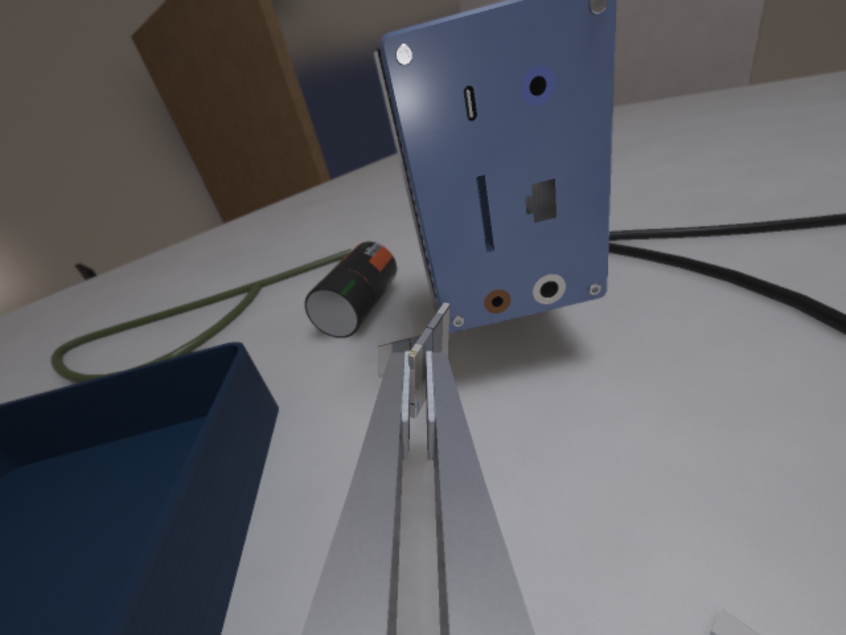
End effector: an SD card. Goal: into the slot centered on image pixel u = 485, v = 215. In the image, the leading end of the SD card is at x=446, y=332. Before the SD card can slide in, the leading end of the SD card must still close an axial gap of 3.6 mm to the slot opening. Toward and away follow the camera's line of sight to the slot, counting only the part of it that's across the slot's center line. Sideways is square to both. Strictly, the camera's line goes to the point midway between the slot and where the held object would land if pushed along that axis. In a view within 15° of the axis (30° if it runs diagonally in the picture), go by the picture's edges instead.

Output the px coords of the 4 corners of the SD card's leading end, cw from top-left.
x=444, y=302, x=450, y=303, x=447, y=359, x=442, y=358
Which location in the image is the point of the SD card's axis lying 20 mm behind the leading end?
x=426, y=364
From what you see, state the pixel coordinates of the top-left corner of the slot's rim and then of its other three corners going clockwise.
x=475, y=177, x=484, y=174, x=494, y=250, x=486, y=252
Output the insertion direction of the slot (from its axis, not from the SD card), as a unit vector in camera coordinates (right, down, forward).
[-0.08, -0.50, 0.86]
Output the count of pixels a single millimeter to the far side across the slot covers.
3.0
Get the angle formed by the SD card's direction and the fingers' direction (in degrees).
22
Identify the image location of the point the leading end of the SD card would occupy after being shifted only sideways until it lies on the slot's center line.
x=488, y=219
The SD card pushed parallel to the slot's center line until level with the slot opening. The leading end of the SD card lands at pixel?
x=444, y=326
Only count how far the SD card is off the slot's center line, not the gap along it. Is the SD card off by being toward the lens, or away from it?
Away from the lens, 32 mm.
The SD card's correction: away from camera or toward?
Toward the camera.
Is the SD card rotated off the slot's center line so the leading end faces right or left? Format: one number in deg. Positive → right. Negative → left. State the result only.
24
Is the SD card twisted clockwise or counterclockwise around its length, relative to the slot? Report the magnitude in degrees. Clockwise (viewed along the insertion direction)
13° clockwise
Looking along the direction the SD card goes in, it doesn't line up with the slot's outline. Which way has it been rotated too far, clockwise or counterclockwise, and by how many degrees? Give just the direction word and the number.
clockwise 13
